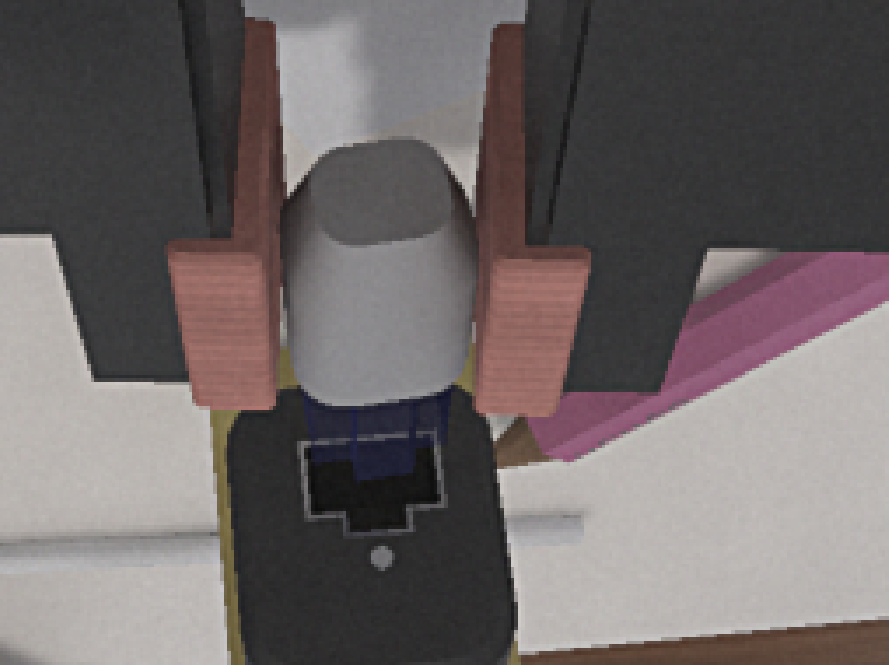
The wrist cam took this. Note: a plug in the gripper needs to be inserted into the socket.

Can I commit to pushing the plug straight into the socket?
No. Roll the plug 4° clockwise, as seen from its tail end. Then slide it straight in.
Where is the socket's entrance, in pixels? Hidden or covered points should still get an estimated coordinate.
[372, 474]
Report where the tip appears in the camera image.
[373, 421]
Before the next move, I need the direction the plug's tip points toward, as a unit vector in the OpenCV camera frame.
[0.00, 0.35, 0.94]
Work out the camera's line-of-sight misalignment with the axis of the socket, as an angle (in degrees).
26
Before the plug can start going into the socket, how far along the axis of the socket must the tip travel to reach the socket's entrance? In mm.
10.6 mm
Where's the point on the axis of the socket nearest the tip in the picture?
[373, 421]
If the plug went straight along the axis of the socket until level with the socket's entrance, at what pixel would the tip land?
[372, 474]
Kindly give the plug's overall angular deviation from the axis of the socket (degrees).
1
